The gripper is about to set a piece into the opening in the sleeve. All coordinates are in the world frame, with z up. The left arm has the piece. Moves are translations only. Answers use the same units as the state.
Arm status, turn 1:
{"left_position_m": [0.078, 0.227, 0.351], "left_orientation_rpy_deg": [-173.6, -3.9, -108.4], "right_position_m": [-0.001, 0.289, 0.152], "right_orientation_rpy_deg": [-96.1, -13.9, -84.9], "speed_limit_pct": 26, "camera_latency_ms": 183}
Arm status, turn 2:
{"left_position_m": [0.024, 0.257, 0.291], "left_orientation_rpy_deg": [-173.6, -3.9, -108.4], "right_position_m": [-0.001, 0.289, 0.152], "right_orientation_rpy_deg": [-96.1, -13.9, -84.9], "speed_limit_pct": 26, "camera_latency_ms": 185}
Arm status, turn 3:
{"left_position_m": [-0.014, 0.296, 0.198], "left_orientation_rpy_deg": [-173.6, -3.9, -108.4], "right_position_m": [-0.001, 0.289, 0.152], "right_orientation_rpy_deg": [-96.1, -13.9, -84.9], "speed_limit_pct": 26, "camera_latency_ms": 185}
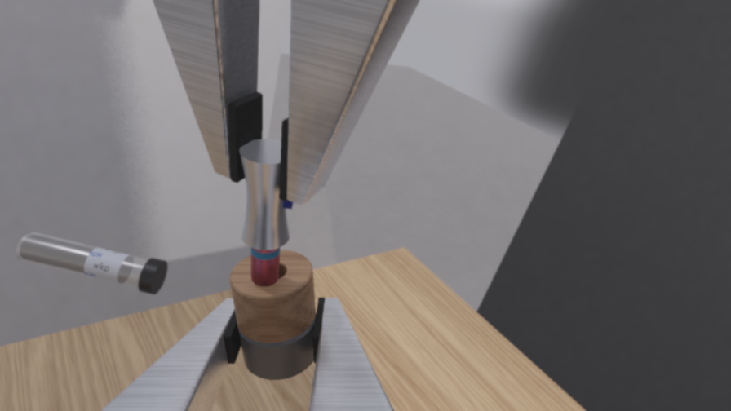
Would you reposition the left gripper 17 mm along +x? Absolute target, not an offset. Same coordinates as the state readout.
[0.003, 0.296, 0.198]
